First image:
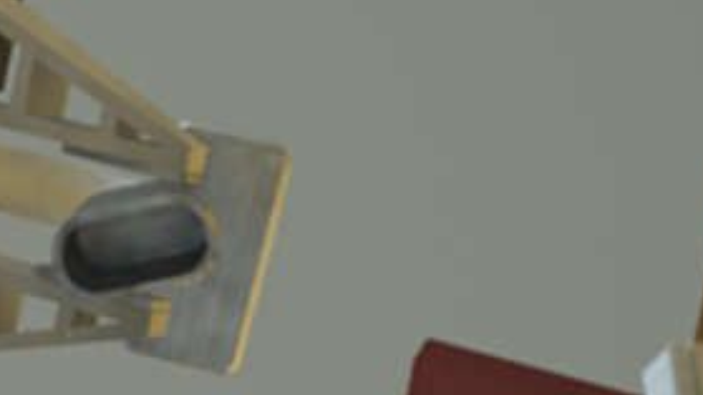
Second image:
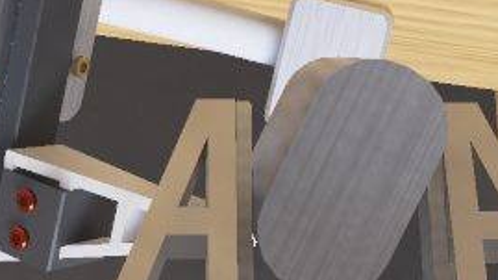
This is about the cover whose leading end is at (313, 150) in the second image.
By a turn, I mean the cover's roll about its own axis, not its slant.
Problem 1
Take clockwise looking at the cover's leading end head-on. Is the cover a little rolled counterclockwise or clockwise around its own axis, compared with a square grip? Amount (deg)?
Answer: counterclockwise, 25.5°

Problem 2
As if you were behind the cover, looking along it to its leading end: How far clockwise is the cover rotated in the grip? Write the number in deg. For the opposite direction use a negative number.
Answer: 25.5

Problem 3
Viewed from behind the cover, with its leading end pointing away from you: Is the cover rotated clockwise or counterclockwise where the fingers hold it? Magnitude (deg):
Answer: clockwise, 25.5°
